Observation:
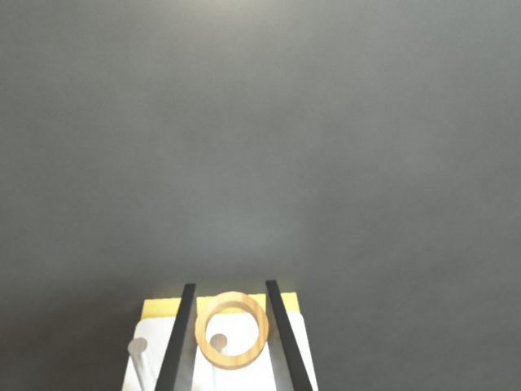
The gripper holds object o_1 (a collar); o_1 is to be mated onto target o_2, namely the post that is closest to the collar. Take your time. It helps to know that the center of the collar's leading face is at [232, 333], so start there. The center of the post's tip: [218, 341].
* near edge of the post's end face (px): [218, 349]

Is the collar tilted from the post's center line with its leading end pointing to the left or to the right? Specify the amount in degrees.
right, 1°
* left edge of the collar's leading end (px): [197, 336]
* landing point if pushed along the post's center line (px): [232, 341]
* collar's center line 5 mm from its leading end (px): [232, 328]
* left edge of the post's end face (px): [209, 342]
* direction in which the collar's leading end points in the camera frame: [-0.04, 0.62, 0.78]
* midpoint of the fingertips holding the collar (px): [231, 311]

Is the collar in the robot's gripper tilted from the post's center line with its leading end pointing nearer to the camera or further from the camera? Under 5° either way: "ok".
further

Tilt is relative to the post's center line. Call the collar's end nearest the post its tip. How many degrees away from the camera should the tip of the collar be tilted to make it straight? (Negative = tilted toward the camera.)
-16°
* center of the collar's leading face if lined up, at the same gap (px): [218, 333]
